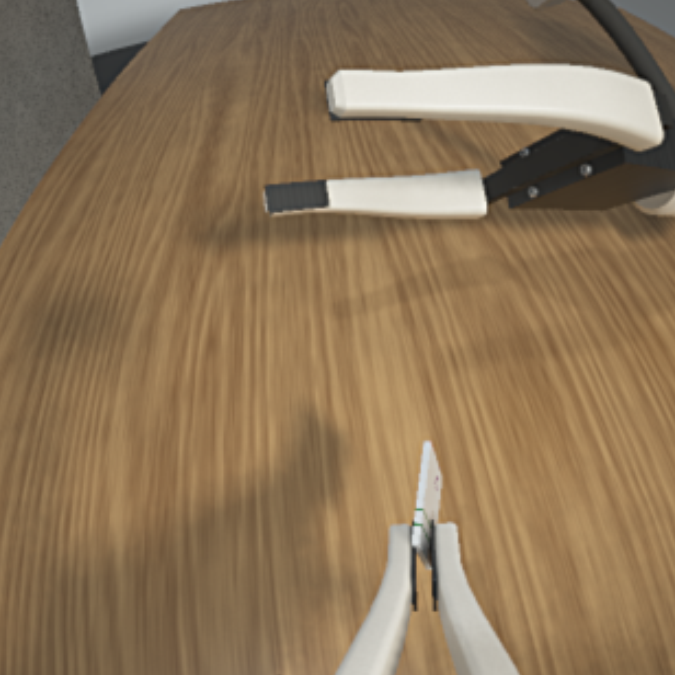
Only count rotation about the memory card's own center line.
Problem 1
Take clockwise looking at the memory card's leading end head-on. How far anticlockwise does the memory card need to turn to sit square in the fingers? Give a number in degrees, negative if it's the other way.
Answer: 9
